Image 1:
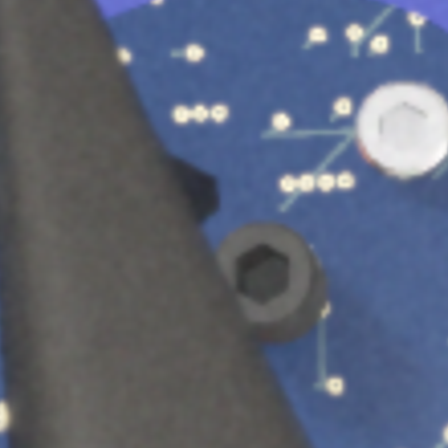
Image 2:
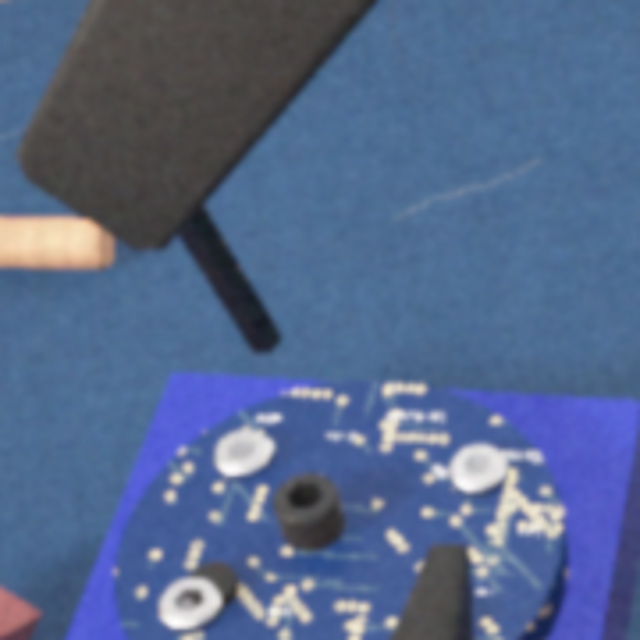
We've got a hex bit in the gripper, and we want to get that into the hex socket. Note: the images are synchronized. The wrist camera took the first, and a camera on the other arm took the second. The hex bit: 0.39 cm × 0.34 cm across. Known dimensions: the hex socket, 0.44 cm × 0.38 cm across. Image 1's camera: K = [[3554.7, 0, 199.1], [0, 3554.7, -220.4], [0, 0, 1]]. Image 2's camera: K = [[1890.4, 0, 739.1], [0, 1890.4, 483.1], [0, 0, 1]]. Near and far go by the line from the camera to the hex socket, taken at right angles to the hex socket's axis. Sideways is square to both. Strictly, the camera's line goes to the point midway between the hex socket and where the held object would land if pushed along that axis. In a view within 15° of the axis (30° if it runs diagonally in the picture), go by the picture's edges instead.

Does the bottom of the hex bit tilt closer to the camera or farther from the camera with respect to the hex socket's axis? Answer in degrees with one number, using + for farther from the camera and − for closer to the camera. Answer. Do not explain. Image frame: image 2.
+14

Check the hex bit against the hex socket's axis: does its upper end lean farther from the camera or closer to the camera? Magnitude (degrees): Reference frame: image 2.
closer, 14°

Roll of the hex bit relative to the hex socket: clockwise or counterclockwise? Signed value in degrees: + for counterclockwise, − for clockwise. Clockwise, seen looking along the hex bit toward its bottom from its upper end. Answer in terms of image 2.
+2

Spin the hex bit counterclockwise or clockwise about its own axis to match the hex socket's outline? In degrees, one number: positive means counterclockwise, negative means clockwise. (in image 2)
-2

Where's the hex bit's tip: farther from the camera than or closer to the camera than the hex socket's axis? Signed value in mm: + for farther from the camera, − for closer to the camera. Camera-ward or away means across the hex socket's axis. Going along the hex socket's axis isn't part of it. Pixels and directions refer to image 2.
0

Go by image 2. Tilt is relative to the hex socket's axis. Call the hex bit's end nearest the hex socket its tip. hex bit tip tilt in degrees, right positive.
8

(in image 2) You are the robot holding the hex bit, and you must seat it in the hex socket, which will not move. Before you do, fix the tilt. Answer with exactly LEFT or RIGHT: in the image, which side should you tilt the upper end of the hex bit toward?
RIGHT

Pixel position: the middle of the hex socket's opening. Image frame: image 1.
[262, 273]

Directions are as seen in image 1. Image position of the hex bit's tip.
[195, 199]

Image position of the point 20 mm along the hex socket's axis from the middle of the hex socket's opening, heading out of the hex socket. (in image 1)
[210, 207]

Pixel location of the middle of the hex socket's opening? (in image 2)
[304, 495]

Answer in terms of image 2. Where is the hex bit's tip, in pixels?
[265, 339]

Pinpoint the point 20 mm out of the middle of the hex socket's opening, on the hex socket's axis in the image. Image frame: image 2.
[268, 374]

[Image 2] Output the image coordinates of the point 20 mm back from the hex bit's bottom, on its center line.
[202, 238]

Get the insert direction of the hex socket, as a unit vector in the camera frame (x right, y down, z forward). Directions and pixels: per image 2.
[0.01, 0.64, 0.77]

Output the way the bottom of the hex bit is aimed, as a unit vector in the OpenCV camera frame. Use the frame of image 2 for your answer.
[0.06, 0.40, 0.91]

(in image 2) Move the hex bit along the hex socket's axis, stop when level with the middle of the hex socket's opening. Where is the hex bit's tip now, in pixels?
[310, 496]

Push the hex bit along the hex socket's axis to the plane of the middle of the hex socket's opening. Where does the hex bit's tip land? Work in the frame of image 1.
[262, 284]
